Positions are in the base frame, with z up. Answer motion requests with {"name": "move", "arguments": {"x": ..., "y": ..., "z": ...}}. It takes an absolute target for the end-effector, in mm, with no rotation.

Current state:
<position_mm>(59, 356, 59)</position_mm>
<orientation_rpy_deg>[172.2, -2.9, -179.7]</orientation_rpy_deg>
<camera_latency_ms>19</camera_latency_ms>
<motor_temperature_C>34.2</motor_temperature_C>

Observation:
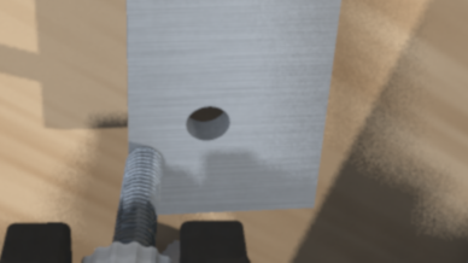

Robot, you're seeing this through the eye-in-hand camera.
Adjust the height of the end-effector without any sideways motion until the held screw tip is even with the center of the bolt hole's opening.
{"name": "move", "arguments": {"x": 59, "y": 356, "z": 58}}
